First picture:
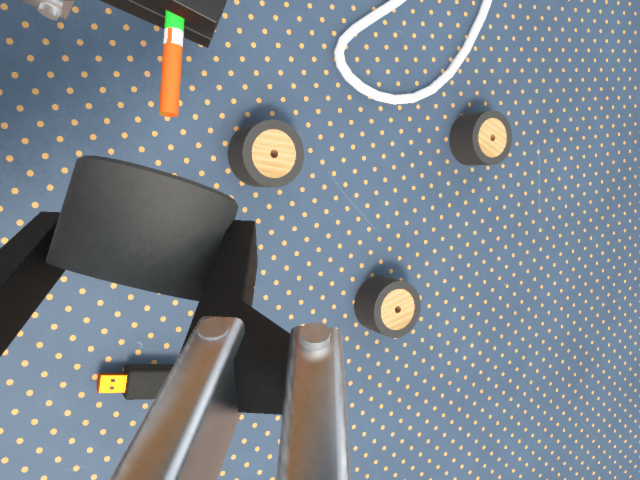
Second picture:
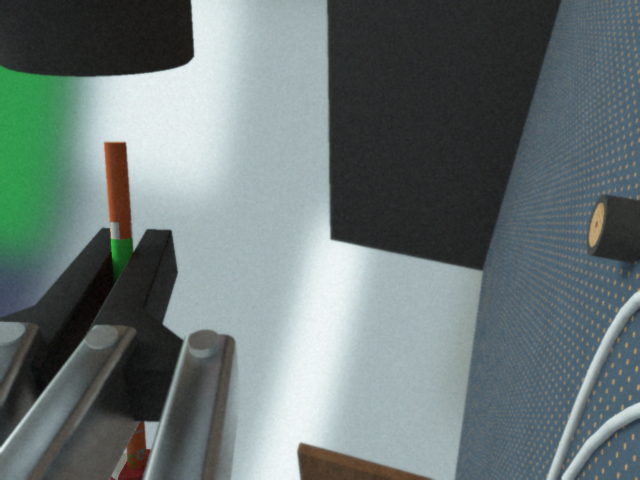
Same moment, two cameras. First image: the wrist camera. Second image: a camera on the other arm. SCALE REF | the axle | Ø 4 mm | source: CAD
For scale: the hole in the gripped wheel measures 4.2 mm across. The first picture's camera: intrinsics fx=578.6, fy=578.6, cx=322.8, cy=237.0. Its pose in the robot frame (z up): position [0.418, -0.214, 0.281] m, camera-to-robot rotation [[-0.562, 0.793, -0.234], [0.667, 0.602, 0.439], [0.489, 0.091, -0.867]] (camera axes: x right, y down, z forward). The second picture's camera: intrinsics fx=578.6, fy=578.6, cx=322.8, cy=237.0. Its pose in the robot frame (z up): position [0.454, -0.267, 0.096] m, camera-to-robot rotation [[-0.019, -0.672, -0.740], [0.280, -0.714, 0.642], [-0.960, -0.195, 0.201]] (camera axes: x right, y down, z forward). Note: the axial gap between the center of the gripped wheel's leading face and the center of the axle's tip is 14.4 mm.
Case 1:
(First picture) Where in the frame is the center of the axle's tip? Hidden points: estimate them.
x=168, y=114

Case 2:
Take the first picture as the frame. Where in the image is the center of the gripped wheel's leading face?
x=161, y=181

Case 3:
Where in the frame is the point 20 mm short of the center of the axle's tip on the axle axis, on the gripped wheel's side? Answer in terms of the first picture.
x=162, y=209

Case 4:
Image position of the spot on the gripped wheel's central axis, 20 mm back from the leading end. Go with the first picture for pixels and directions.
x=134, y=276

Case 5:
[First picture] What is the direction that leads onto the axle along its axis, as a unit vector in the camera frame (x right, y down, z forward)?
[0.05, -1.00, 0.06]

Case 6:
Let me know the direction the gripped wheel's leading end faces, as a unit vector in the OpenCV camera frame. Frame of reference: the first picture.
[0.25, -0.96, 0.10]

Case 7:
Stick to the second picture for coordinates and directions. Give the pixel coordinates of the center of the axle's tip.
x=115, y=142

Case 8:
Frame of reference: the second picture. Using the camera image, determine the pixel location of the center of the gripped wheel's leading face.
x=99, y=59

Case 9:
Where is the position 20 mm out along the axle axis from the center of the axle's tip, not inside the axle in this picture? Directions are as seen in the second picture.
x=107, y=26

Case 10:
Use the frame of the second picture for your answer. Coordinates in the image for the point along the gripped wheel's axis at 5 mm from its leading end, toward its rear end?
x=95, y=29

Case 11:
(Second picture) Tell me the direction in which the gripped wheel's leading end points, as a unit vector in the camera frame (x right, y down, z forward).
[-0.04, 0.90, 0.44]

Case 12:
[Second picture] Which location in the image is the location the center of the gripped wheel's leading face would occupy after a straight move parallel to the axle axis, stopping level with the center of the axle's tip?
x=105, y=142

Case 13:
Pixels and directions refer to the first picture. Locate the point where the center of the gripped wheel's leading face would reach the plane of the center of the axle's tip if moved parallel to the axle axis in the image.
x=166, y=112

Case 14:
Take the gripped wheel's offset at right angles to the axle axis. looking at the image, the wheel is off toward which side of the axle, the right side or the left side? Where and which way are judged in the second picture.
the left side

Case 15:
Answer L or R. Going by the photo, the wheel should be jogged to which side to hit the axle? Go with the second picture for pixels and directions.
R

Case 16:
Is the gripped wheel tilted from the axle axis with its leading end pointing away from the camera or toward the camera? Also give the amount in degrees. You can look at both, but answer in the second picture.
Away, 12°

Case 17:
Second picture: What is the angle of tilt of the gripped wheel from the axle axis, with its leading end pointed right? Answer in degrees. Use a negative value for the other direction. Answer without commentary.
3
